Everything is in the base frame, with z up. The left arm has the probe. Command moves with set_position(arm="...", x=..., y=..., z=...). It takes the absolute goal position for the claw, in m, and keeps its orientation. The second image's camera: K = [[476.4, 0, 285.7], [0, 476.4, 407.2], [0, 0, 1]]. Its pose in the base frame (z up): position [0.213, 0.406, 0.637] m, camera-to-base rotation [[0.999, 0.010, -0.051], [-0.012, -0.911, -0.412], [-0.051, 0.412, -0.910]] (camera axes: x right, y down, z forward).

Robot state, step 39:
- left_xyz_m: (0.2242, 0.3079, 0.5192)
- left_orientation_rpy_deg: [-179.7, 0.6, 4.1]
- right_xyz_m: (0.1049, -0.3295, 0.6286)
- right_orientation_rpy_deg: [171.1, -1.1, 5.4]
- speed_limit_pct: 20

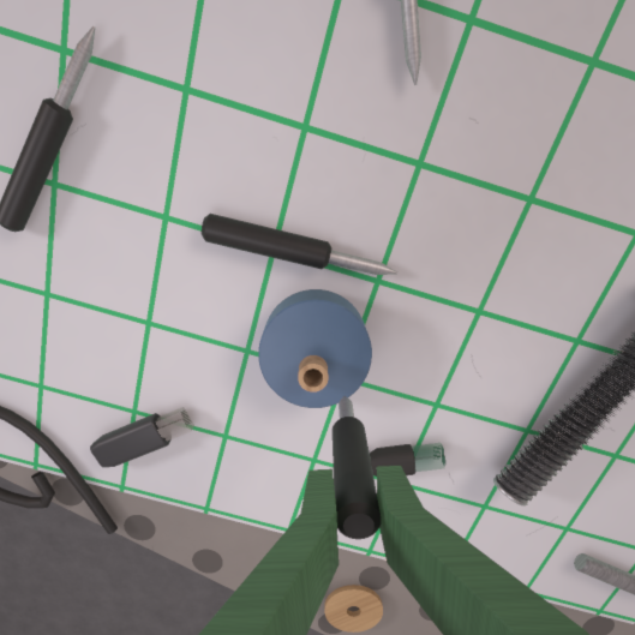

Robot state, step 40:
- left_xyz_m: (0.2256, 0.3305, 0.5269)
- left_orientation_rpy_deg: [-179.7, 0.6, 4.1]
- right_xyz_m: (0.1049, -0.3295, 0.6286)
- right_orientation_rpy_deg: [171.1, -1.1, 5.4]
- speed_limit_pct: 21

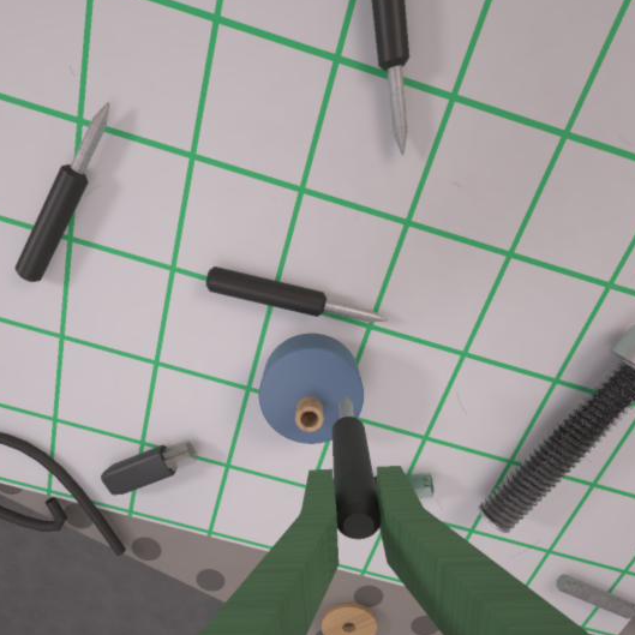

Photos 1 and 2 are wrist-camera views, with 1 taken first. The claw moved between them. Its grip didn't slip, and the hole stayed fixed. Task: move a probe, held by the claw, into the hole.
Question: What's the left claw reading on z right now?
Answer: 0.5269 m

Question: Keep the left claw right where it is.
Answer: set_position(arm="left", x=0.2256, y=0.3305, z=0.5269)
